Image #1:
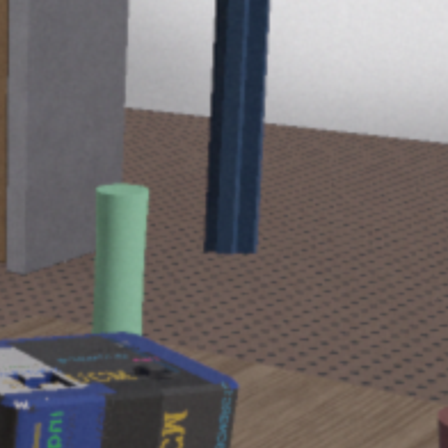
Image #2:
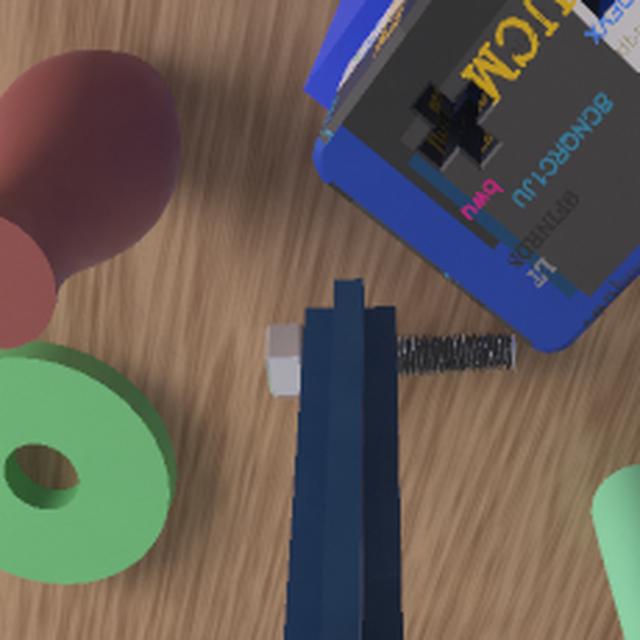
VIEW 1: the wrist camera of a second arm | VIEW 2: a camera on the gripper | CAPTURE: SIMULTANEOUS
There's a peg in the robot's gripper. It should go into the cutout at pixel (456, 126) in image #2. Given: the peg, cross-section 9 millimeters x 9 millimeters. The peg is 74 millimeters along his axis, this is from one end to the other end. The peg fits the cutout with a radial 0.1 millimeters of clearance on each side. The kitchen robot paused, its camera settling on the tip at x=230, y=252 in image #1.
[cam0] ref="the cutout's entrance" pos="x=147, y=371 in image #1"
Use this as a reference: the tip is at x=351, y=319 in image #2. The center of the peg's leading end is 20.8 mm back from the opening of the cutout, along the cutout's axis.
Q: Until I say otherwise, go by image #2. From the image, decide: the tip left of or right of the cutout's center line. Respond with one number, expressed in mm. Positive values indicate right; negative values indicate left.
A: -5.6
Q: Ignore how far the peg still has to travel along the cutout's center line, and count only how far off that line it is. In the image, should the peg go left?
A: No
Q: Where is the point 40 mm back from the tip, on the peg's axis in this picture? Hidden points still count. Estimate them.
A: x=345, y=590
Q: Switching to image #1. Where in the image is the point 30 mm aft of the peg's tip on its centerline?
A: x=239, y=77
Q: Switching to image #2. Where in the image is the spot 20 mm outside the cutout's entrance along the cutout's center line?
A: x=441, y=198
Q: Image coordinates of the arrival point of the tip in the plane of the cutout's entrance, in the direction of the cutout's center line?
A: x=375, y=235
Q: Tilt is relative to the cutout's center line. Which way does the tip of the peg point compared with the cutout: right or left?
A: Left
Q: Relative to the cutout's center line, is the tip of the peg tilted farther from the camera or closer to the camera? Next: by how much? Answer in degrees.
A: closer, 4 deg
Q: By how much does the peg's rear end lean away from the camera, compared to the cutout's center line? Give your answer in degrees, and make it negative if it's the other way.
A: 4
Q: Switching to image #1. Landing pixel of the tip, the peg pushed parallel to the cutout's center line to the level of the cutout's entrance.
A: x=214, y=365
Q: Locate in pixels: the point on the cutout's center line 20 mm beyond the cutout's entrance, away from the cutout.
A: x=161, y=261
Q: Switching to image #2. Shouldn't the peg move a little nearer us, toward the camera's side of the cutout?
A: Yes
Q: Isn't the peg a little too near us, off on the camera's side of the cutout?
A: No
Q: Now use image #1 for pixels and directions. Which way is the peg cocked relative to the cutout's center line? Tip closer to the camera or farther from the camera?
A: closer
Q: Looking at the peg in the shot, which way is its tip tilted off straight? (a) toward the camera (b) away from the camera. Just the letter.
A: a
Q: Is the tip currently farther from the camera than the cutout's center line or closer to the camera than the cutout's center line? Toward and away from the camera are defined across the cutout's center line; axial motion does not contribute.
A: farther
